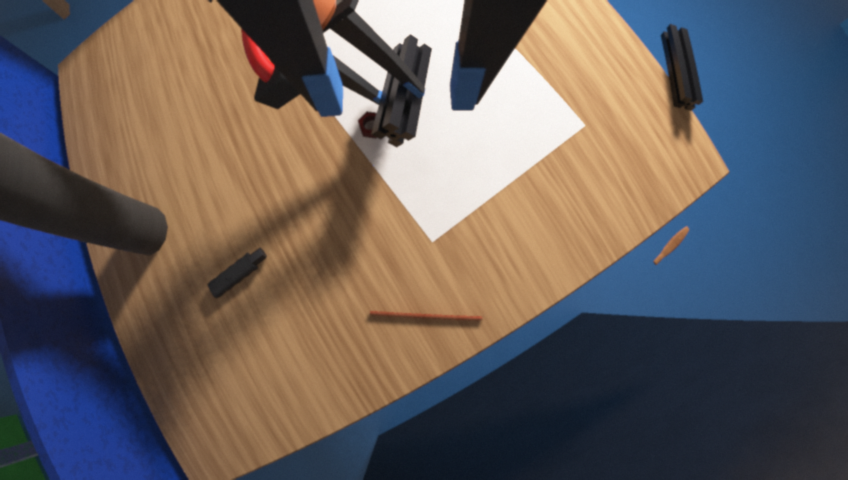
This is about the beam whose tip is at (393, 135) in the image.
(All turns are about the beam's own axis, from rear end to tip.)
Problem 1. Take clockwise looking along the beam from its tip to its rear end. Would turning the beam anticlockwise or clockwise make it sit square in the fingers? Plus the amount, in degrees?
Clockwise, 10°
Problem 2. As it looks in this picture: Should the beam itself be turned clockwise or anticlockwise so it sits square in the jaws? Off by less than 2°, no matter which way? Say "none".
Clockwise
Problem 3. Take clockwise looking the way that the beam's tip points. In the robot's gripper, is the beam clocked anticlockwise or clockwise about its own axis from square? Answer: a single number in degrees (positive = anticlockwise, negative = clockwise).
-10
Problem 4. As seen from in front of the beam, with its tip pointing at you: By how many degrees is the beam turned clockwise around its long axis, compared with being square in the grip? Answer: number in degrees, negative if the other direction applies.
-10
